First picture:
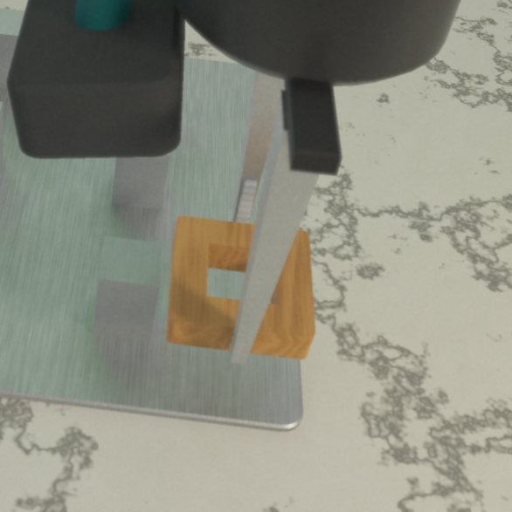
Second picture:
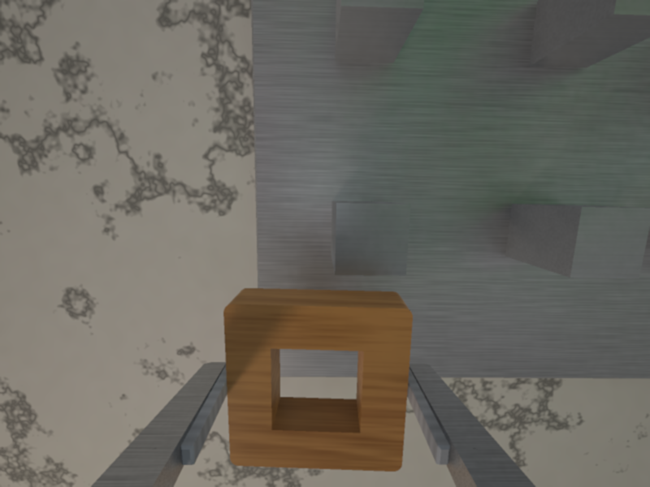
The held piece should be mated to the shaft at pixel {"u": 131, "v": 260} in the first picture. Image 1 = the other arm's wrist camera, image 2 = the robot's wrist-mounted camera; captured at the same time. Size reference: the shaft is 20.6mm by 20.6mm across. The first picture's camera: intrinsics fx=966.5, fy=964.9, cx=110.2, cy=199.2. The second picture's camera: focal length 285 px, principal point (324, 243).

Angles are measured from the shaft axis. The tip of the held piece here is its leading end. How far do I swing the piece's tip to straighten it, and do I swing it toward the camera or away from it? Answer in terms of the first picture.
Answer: 2°, toward the camera
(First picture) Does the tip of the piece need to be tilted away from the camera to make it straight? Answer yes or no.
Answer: no
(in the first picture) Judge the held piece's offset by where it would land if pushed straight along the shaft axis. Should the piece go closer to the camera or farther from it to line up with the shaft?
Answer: Farther
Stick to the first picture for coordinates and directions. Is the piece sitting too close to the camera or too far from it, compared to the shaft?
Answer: Too close
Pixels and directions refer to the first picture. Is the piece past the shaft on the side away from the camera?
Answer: No
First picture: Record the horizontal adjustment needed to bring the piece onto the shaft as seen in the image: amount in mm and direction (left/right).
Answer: 37 mm left
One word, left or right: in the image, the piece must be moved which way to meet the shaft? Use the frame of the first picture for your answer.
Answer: left
